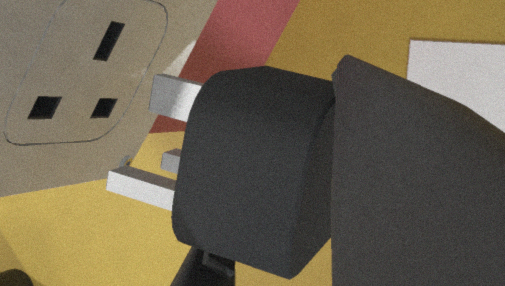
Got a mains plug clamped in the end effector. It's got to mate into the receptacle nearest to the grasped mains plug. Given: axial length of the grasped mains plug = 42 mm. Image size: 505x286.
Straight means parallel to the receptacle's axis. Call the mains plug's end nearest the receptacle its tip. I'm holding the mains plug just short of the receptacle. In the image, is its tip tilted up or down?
Down
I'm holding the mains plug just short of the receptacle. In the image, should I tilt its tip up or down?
Up
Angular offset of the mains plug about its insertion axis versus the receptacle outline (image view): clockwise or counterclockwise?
counterclockwise
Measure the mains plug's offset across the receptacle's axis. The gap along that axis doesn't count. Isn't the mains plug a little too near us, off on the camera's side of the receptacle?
No
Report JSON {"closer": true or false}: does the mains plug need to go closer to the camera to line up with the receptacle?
{"closer": true}
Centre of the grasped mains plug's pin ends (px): [149, 125]
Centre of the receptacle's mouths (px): [94, 70]
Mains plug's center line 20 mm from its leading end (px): [232, 148]
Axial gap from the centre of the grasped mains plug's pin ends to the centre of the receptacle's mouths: 17.9 mm
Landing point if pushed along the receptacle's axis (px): [88, 83]
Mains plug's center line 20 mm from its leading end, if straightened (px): [222, 175]
